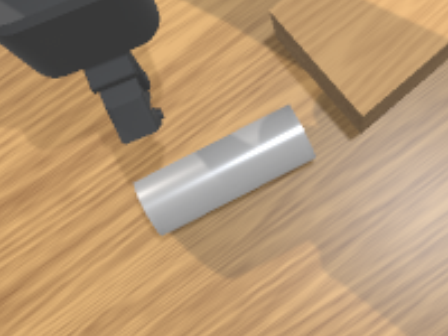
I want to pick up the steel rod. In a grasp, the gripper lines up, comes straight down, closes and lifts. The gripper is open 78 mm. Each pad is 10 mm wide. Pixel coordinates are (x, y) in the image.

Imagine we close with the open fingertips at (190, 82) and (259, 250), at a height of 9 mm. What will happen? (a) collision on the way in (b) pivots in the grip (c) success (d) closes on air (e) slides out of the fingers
c
